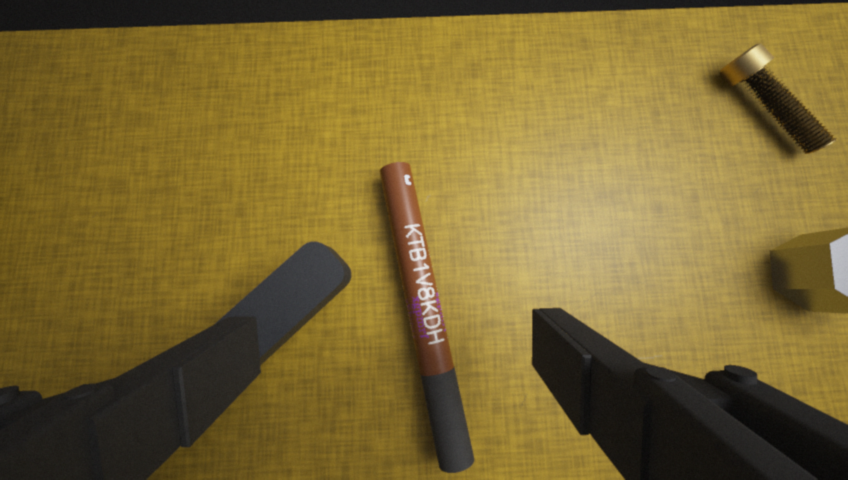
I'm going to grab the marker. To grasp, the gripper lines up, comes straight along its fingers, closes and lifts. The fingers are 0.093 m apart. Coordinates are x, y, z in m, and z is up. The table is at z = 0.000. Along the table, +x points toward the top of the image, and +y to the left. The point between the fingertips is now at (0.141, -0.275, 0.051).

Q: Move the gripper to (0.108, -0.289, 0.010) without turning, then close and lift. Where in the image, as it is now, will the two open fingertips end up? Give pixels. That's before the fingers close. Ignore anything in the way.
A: (330, 405) and (536, 399)

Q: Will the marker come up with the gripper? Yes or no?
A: Yes

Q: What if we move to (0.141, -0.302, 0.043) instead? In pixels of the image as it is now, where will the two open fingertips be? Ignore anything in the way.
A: (343, 340) and (595, 333)
